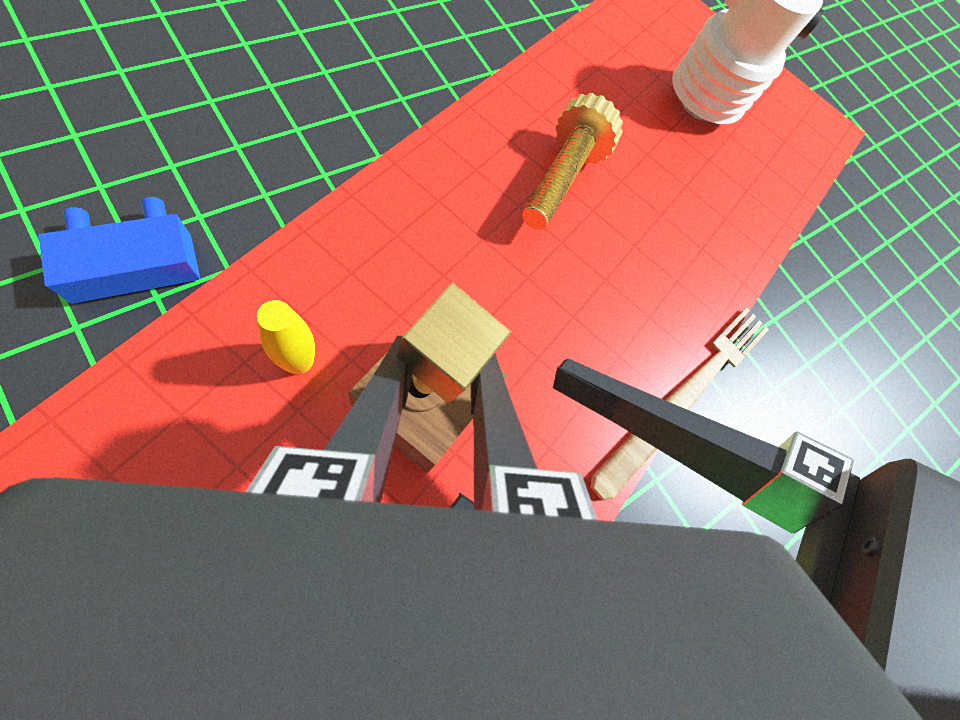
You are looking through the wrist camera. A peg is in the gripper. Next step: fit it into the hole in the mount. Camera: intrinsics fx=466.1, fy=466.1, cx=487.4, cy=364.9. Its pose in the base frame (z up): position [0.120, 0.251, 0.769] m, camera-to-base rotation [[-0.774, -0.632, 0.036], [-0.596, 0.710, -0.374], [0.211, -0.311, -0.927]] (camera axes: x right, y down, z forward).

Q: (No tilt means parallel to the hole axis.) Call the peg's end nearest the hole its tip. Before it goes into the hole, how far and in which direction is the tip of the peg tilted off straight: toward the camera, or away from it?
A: 5.8° away from the camera
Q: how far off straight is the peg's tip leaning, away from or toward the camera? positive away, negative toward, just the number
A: +5.8°
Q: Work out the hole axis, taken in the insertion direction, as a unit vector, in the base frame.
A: [0.00, 0.00, -1.00]
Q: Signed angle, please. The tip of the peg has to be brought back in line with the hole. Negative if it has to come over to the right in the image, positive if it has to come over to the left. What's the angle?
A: -3.3°
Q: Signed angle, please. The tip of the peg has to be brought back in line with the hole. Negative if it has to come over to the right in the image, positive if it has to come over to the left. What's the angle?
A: -3.3°
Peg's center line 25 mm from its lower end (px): (435, 368)
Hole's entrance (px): (420, 385)
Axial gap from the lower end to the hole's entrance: 10.3 mm
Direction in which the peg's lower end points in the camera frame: [-0.24, 0.20, 0.95]
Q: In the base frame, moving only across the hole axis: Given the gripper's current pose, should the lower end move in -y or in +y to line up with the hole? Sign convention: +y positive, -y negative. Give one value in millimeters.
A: 0.3
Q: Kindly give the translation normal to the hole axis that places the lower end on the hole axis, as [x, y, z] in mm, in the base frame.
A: [1.9, 0.3, 0.0]
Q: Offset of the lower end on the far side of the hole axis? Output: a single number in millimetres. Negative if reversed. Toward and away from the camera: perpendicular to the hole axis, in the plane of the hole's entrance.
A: -0.5
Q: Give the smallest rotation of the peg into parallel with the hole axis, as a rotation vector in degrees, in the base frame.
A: [4, 5, 0]
